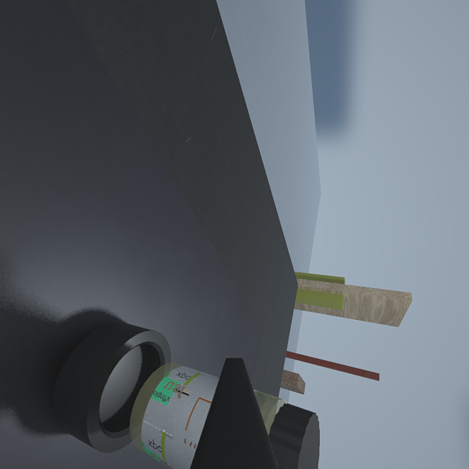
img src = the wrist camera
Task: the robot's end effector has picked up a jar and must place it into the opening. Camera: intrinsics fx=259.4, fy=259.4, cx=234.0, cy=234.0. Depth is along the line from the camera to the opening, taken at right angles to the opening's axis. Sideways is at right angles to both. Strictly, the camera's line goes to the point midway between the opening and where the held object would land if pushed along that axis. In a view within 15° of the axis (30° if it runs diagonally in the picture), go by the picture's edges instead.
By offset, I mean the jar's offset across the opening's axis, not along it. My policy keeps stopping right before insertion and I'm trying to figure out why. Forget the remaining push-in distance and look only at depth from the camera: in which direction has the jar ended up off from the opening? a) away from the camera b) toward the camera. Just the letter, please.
b

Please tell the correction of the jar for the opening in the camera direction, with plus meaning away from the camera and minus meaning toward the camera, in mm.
+3 mm

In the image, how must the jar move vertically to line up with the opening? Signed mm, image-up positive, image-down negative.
+3 mm

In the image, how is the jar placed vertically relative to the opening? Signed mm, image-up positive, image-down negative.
-3 mm

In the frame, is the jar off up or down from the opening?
down

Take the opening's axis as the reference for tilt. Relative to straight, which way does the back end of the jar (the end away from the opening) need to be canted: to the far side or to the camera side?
Far side

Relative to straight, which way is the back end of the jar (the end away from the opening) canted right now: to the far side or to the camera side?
Camera side
